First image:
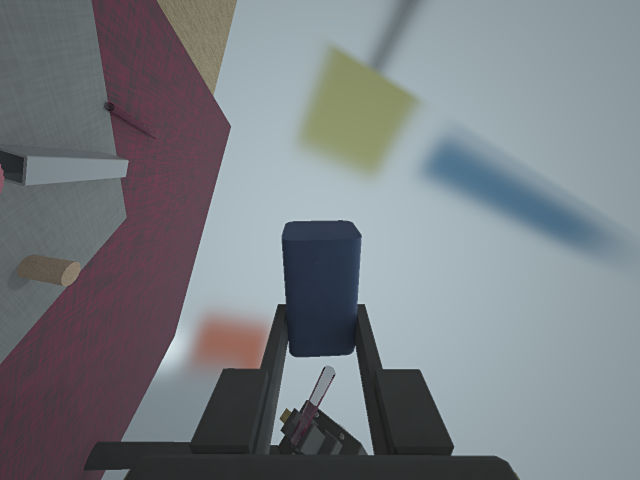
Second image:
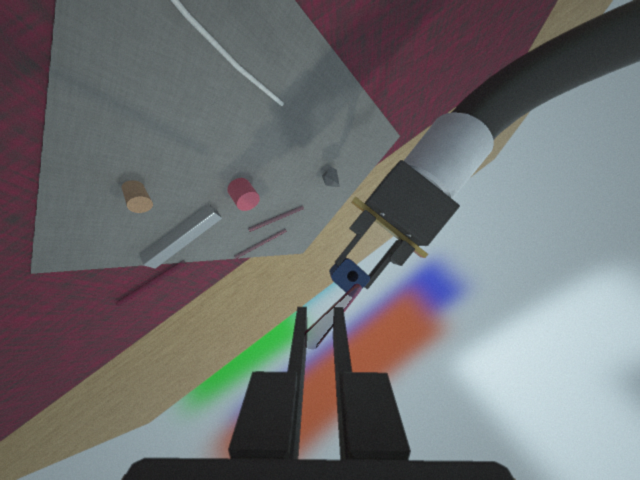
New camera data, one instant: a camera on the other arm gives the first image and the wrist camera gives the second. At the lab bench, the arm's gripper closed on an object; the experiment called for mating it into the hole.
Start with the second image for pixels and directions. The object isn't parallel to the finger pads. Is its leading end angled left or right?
Right

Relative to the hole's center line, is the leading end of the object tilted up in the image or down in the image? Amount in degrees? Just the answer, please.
Up, 1°

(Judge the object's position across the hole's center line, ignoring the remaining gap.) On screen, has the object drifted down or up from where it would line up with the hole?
Down

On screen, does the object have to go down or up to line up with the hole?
Up

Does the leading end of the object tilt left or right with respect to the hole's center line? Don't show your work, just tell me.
Right

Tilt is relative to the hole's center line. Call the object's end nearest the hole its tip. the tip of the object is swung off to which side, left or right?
right
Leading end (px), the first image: (328, 372)
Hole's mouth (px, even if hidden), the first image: (322, 339)
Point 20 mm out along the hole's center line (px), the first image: (322, 366)
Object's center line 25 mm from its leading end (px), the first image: (319, 391)
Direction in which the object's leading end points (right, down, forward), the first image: [0.23, -0.81, -0.54]
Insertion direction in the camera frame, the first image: [0.00, -0.94, -0.35]
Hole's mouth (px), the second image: (352, 276)
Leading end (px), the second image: (357, 288)
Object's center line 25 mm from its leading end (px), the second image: (351, 294)
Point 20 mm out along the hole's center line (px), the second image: (355, 278)
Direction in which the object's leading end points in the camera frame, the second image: [0.33, -0.01, 0.95]
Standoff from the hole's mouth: 31.2 mm
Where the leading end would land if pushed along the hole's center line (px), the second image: (352, 282)
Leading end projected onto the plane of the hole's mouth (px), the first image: (329, 331)
